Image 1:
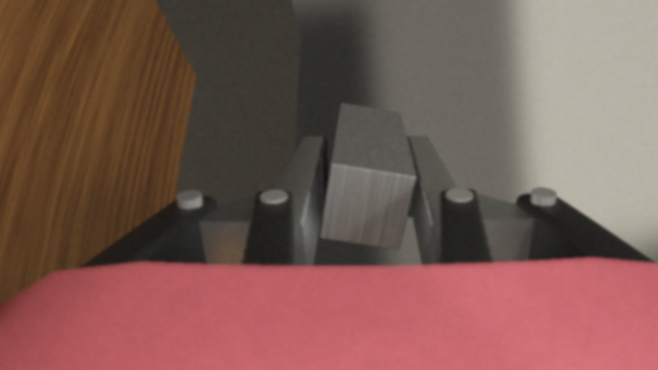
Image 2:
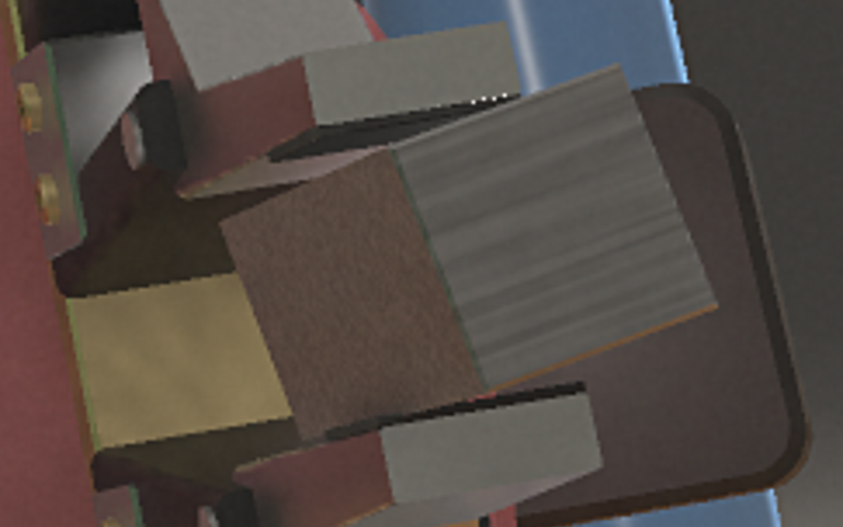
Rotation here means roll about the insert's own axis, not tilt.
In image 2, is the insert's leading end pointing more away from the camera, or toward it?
Toward
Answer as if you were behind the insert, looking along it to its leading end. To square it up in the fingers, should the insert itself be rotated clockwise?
No
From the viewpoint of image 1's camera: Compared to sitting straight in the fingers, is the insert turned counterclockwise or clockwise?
Clockwise
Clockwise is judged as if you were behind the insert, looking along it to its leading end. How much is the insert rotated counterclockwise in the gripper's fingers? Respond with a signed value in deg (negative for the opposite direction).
-10
